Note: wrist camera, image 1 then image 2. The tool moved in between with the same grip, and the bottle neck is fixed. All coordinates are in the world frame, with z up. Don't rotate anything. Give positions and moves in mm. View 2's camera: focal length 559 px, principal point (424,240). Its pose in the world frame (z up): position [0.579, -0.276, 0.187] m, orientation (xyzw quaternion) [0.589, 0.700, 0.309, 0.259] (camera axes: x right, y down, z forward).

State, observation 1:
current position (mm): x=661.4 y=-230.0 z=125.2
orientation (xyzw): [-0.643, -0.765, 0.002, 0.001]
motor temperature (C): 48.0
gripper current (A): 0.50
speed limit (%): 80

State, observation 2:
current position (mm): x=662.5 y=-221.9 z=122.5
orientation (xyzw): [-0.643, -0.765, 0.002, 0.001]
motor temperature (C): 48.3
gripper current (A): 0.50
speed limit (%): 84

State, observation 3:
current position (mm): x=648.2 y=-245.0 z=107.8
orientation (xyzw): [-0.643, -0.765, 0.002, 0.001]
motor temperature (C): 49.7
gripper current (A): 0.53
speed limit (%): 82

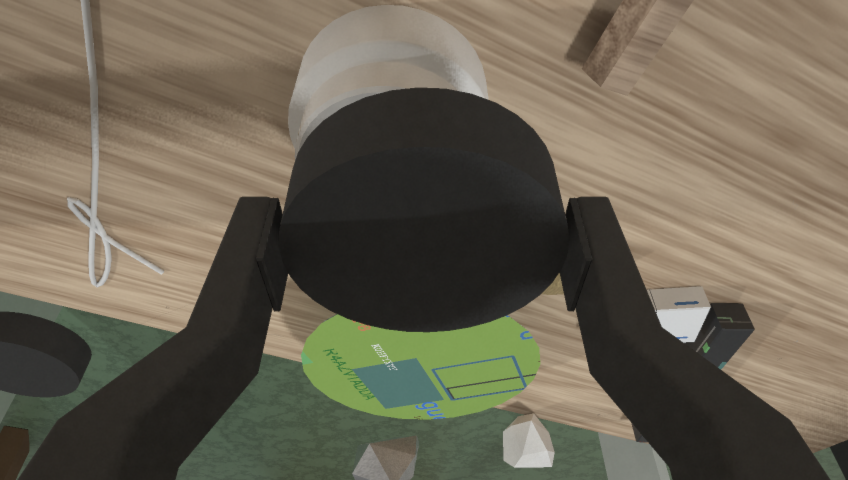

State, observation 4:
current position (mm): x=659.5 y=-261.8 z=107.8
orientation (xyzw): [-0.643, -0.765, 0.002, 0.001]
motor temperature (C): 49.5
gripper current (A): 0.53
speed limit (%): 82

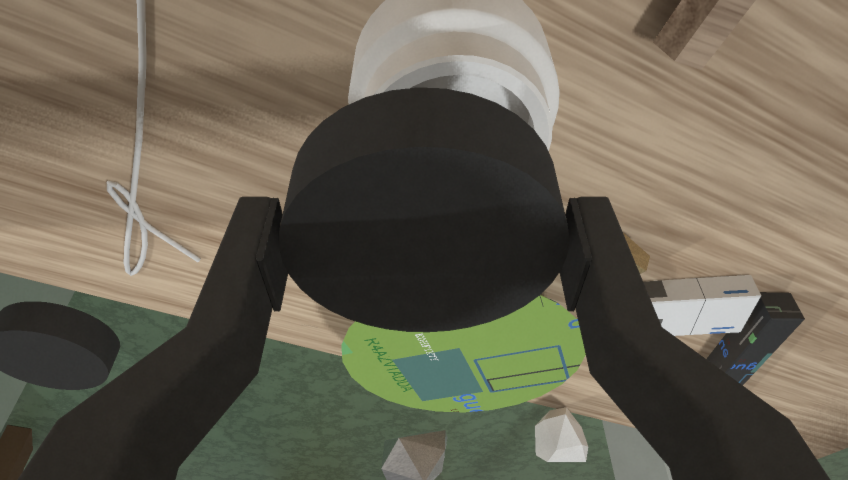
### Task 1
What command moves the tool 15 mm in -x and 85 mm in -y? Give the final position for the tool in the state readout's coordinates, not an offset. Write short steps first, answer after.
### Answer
Now at x=659.5 y=-261.8 z=107.8
Move by x=-15.0 y=-85.0 z=0.0
x: 659.5 - 15.0 = 644.5
y: -261.8 - 85.0 = -346.8
z: 107.8 + 0.0 = 107.8
Answer: x=644.5 y=-346.8 z=107.8
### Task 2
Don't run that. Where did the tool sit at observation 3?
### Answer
x=648.2 y=-245.0 z=107.8
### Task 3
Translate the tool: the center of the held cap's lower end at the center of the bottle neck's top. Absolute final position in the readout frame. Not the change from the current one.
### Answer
x=668.7 y=-251.6 z=75.7
